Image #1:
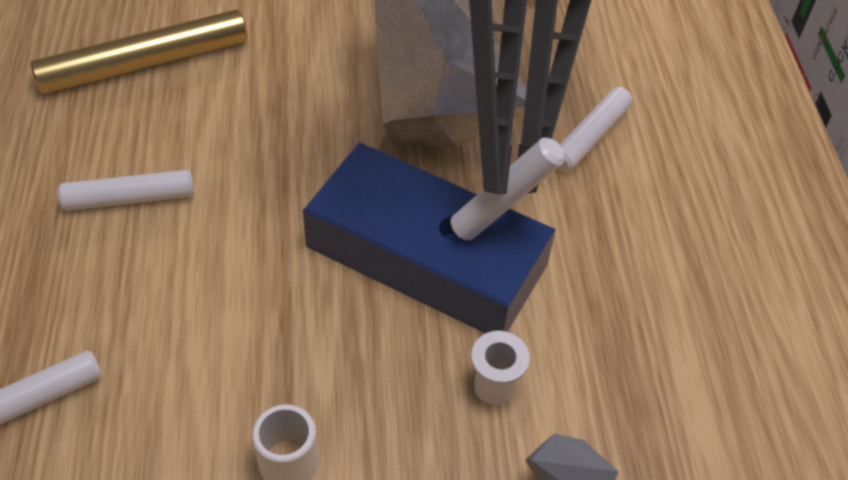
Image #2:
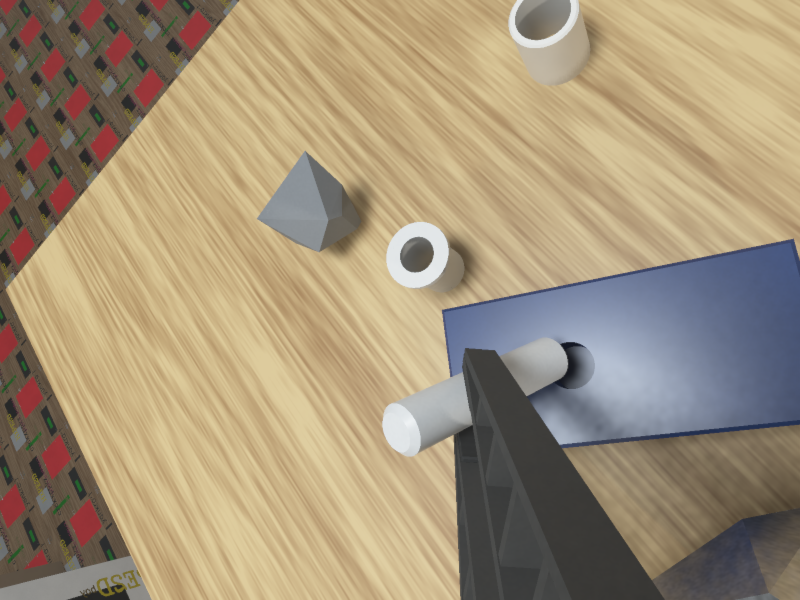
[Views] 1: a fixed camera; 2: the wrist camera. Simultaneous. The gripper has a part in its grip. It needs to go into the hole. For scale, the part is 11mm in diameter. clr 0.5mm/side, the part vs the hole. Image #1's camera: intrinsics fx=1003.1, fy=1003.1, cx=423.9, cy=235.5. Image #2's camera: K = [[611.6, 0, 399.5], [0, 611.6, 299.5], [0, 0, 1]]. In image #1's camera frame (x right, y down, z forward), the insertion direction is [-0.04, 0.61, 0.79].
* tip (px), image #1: [460, 229]
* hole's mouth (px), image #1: [454, 228]
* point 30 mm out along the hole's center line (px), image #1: [460, 175]
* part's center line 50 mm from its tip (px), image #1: [550, 152]
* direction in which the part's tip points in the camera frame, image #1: [-0.58, 0.51, 0.63]
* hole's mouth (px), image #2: [570, 365]
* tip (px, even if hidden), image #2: [552, 357]
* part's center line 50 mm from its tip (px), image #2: [403, 428]
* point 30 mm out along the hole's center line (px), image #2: [545, 354]
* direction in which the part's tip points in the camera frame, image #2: [0.74, -0.22, 0.63]
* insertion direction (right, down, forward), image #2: [0.42, 0.17, 0.89]
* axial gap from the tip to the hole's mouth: 4.3 mm
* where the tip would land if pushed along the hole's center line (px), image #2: [555, 358]
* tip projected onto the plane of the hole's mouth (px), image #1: [460, 236]

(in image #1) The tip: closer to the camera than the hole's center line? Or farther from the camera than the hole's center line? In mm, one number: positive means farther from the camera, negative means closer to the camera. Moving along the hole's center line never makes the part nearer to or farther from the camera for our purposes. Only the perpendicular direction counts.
-3.4

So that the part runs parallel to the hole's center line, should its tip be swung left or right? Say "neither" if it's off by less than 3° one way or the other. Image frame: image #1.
right

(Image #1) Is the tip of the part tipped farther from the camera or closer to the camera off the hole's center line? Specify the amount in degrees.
closer, 5°

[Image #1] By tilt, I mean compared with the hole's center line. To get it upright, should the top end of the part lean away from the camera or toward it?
toward

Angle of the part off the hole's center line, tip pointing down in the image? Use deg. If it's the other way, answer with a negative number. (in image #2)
-20

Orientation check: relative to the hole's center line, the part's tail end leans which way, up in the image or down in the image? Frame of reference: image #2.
down
